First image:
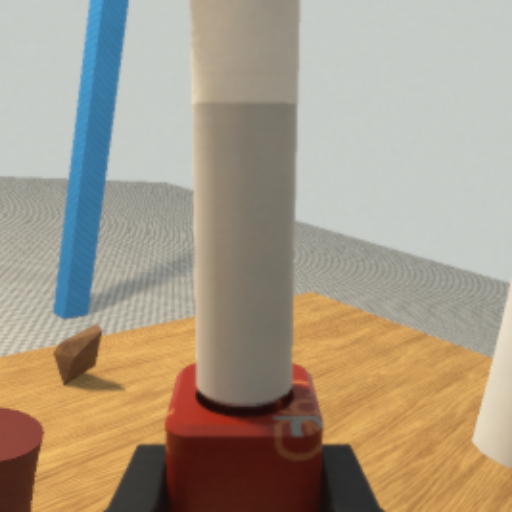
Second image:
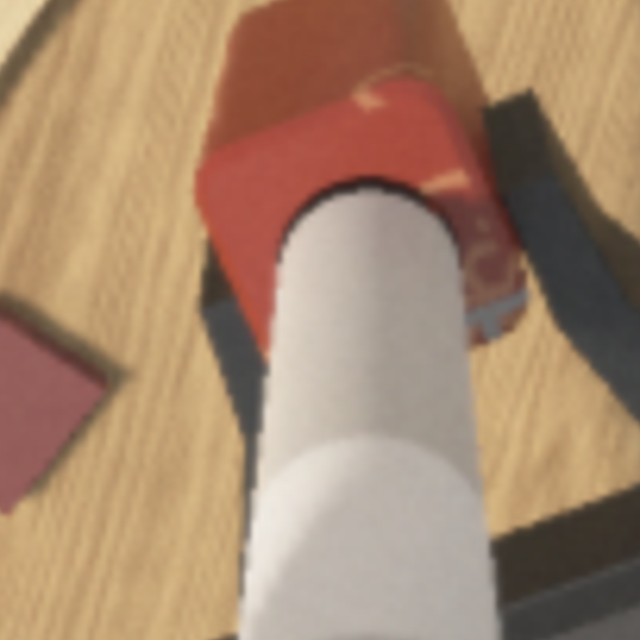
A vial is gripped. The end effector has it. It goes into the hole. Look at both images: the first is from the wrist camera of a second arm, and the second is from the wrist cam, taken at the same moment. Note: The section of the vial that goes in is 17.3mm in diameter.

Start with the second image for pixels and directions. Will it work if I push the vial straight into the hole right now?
Yes. It's lined up and straight, so push it straight in.
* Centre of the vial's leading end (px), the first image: (244, 387)
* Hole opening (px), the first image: (244, 394)
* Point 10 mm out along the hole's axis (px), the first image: (244, 342)
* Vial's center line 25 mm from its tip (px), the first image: (244, 252)
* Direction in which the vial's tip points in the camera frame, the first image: [0.00, 0.98, 0.22]
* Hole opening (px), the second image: (369, 263)
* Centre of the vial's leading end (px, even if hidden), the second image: (369, 272)
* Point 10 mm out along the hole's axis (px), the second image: (369, 305)
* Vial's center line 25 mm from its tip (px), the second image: (369, 389)
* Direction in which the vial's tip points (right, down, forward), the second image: [-0.02, -0.26, 0.96]
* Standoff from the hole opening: 2 mm
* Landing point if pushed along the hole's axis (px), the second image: (370, 266)
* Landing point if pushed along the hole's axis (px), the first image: (244, 394)
